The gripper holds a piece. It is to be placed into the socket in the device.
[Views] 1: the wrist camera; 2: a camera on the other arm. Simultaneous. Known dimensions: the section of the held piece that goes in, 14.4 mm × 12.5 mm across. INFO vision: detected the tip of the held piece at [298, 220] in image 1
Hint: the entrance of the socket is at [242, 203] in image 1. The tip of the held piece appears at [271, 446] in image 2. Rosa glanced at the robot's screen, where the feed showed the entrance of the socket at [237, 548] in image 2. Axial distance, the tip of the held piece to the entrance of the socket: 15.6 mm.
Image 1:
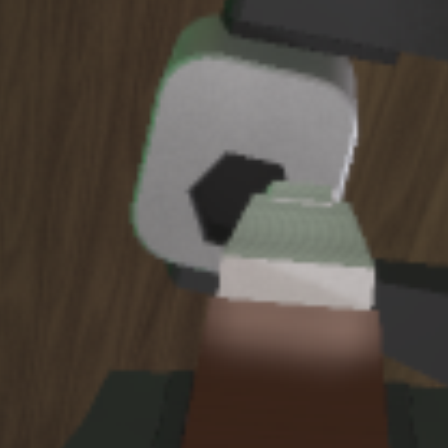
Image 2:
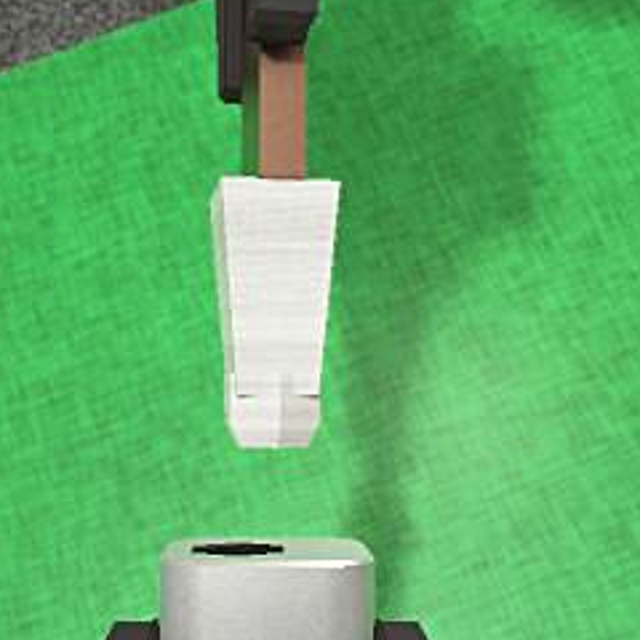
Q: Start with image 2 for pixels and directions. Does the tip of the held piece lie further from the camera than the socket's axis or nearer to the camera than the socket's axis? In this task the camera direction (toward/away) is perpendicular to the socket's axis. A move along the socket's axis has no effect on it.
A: Nearer

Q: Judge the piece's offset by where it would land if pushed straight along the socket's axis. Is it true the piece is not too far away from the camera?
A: Yes

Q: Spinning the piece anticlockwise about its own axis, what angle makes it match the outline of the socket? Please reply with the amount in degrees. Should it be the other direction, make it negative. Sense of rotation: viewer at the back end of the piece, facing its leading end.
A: -9

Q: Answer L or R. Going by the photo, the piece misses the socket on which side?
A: R

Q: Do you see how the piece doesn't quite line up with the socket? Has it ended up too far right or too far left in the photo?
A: It's ended up too far right.

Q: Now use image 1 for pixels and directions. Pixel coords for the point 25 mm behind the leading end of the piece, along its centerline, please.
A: [294, 293]

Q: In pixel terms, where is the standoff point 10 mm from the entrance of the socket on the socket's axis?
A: [238, 228]

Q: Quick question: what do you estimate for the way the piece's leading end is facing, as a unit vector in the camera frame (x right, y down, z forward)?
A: [0.00, -0.32, 0.95]

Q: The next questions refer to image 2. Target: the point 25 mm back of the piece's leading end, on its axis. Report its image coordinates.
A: [271, 267]

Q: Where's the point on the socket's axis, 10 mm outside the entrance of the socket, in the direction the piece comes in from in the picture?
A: [237, 482]

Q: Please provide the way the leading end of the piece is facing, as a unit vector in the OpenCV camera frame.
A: [0.00, 1.00, 0.06]

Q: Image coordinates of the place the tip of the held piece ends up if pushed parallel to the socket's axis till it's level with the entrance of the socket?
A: [271, 555]

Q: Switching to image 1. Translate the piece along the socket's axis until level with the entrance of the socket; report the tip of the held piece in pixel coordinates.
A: [300, 182]

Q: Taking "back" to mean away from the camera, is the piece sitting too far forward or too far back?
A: too far forward

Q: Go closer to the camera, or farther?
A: Farther.
